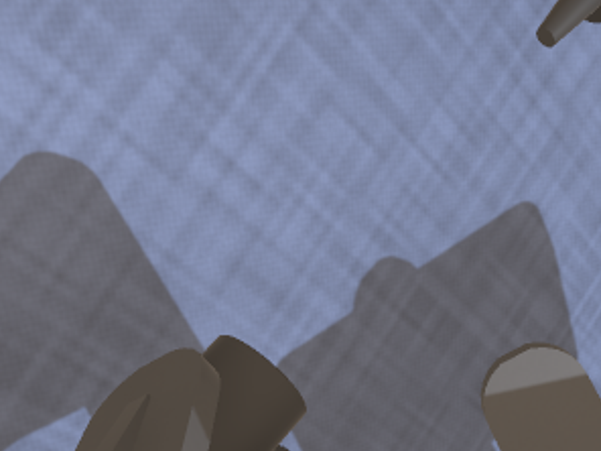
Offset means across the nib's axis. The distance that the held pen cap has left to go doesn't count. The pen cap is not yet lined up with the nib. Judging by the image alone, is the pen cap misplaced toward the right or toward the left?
Toward the right
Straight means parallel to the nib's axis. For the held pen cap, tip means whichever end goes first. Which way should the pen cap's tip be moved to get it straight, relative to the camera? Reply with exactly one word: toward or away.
toward
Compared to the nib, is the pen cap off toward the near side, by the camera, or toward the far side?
Toward the far side, 3.0 mm.
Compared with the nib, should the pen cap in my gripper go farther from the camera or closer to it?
It should go closer to the camera.
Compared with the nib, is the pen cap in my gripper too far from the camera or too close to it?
It's too far from the camera.
